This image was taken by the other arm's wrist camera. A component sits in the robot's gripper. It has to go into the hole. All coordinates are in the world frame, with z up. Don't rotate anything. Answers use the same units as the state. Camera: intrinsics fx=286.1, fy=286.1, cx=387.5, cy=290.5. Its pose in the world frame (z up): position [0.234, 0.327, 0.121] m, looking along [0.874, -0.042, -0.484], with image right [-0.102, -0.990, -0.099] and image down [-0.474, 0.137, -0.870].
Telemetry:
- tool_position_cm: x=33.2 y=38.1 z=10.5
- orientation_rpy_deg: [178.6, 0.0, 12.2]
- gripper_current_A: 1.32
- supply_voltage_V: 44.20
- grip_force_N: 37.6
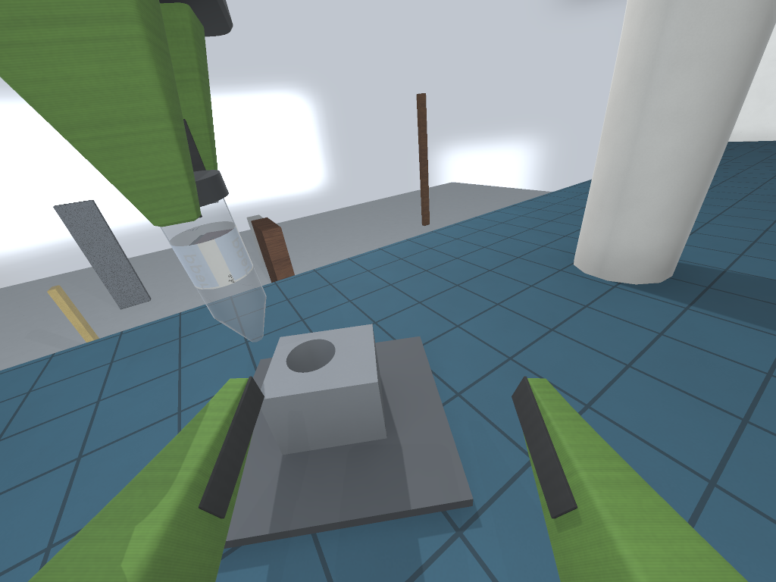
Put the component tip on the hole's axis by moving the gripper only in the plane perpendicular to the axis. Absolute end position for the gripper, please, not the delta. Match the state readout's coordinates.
x=32.9 y=36.0 z=10.5
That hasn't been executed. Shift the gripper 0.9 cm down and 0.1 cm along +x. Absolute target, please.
x=33.3 y=38.1 z=9.6
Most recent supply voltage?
44.20 V
